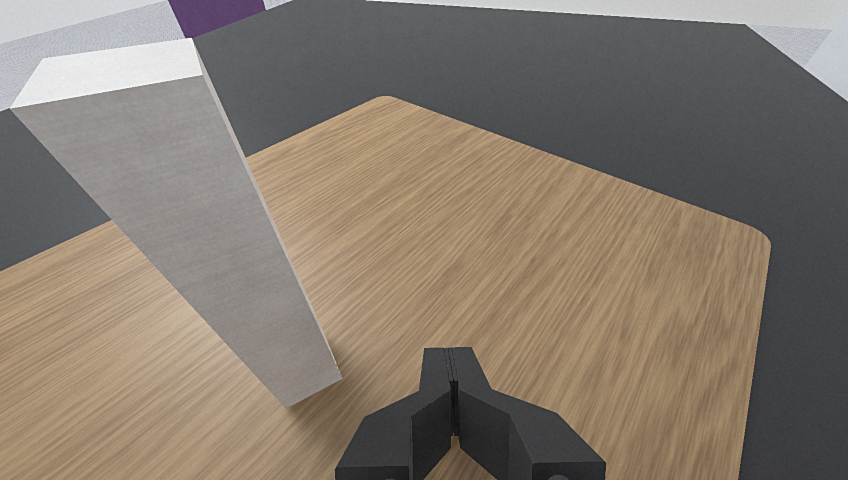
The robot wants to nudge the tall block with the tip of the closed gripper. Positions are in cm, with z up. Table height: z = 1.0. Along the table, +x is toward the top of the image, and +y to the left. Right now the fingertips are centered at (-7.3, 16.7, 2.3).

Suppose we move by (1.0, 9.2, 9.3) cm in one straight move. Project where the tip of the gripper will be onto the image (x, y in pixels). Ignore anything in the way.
(60, 159)

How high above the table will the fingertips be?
10.6 cm

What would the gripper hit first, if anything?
The tall block
